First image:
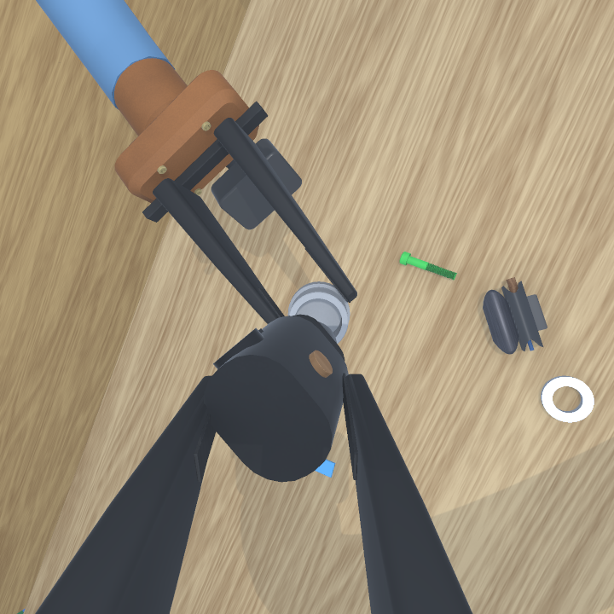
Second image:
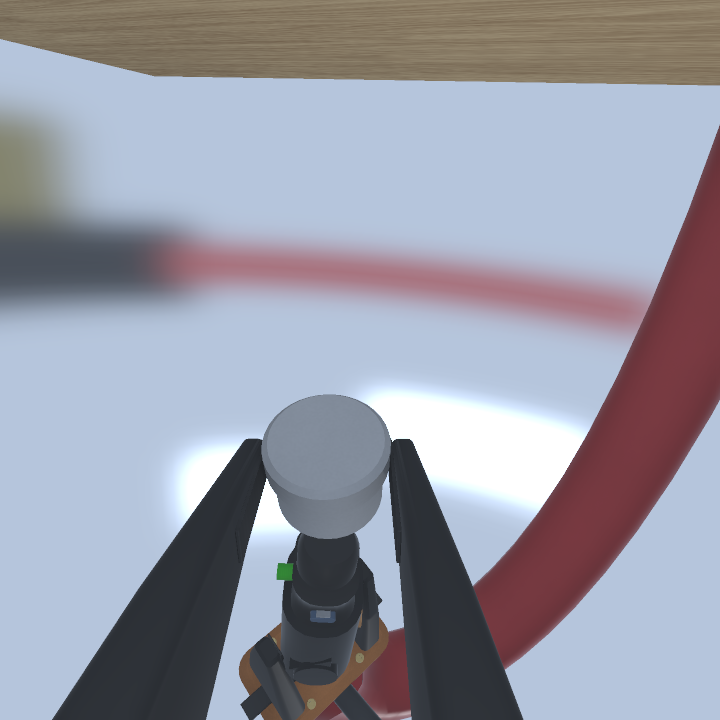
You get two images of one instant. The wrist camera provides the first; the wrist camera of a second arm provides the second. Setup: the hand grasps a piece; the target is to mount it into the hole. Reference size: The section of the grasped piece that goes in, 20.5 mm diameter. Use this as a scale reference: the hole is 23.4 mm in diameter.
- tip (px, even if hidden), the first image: (313, 341)
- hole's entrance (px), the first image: (318, 321)
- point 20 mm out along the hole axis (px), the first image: (317, 333)
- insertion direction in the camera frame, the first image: [0.05, -0.22, 0.97]
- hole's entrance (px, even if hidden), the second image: (330, 490)
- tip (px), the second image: (329, 540)
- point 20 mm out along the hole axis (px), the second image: (332, 524)
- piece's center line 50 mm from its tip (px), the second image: (319, 611)
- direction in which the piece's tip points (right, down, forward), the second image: [0.11, -0.78, -0.62]
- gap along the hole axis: 30.2 mm
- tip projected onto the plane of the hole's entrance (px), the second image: (325, 490)
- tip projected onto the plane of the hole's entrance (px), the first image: (315, 323)
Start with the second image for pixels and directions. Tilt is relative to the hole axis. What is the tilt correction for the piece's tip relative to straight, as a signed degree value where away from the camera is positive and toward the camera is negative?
-5°
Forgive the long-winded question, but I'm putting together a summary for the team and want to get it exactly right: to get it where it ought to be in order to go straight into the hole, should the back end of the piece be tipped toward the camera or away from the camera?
Away
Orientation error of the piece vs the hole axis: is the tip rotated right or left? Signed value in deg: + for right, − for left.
7
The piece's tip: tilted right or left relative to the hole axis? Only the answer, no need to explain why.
right
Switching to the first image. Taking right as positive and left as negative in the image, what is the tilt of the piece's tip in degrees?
9°
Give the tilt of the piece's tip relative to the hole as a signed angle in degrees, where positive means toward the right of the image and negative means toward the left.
+9°
